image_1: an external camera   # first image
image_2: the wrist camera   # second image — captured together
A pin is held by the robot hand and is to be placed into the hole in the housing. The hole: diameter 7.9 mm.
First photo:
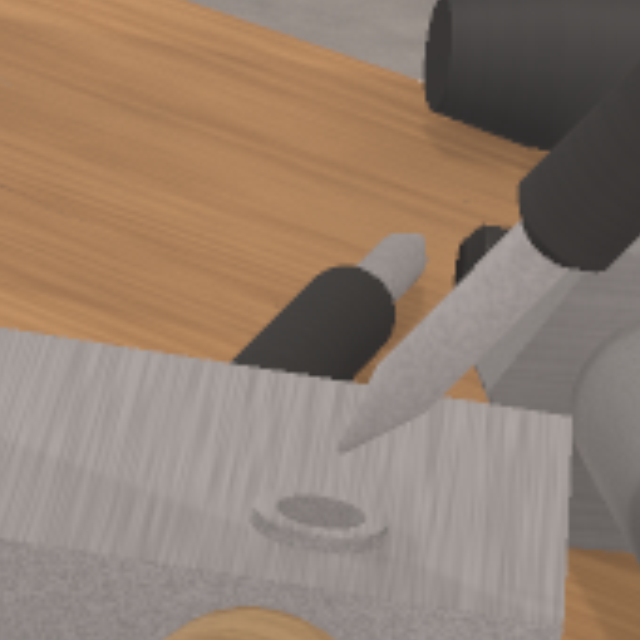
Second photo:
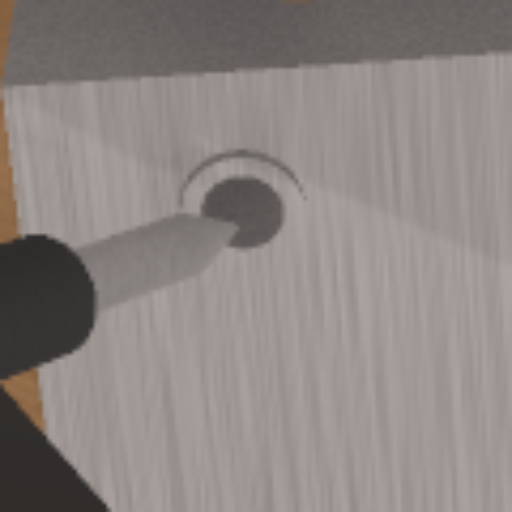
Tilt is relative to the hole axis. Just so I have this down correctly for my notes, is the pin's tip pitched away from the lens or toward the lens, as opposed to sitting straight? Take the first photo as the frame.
Away

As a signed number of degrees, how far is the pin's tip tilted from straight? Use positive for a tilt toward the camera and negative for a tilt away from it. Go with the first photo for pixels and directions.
-18°

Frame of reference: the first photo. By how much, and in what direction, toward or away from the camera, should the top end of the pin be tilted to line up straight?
18° away from the camera

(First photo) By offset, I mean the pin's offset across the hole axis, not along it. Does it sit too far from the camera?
No.

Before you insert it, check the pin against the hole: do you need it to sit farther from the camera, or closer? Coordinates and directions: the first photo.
Farther

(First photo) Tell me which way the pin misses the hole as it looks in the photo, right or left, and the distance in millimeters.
Right, 1 millimeter

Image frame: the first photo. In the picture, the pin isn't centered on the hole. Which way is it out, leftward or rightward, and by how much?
Rightward, 1 mm

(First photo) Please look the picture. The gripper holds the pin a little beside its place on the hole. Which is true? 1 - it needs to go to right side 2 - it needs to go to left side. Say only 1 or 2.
2

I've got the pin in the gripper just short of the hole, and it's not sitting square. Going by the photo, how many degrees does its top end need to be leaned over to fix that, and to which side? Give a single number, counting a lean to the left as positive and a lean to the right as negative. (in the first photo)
30°

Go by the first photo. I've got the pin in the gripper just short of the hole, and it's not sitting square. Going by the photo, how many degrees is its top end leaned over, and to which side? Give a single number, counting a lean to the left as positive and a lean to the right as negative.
-30°

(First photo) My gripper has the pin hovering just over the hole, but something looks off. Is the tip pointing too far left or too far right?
Too far left.
